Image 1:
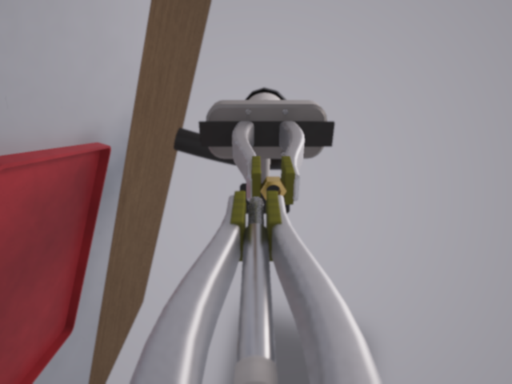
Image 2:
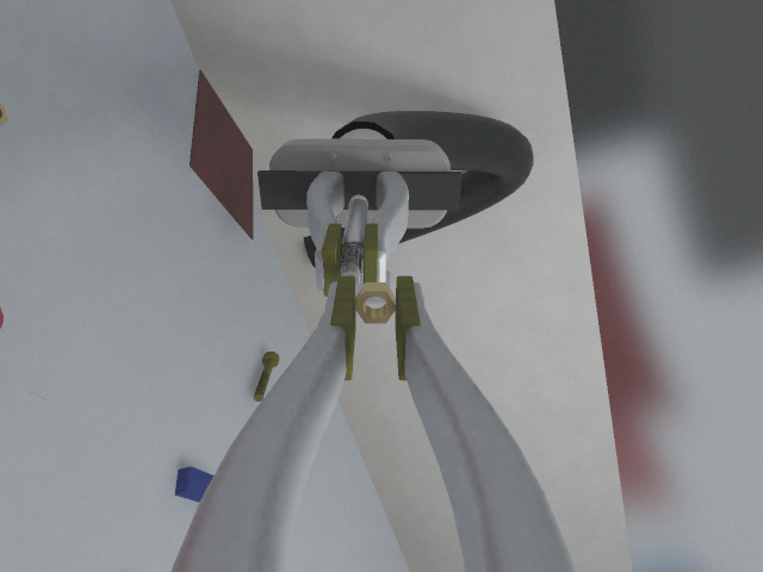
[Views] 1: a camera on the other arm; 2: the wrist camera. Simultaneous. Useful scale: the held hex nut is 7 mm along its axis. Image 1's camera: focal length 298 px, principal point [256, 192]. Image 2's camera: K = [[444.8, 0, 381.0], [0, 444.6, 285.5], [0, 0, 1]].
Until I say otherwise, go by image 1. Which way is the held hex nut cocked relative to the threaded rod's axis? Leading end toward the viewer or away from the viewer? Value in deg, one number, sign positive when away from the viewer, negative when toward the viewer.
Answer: 0.0
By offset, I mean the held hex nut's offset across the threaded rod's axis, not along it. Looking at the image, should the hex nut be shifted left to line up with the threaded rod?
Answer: Yes
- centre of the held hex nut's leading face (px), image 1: [273, 191]
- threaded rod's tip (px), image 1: [256, 202]
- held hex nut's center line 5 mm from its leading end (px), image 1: [273, 187]
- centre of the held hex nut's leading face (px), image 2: [375, 298]
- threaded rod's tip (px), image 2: [349, 280]
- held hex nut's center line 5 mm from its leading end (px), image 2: [375, 305]
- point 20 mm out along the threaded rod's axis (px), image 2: [346, 307]
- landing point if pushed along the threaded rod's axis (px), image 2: [375, 283]
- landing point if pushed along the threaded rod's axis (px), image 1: [274, 201]
